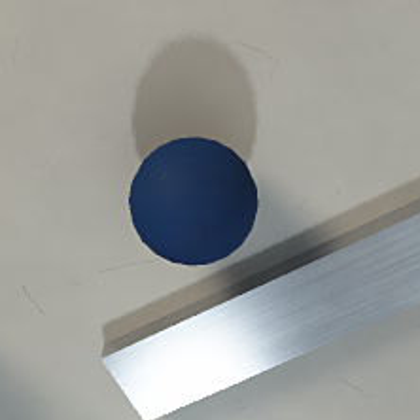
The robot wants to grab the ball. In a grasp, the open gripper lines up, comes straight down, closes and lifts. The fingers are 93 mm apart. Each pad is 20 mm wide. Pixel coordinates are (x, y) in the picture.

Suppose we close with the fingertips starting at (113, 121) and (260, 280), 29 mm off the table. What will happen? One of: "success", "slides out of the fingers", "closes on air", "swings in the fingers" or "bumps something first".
success
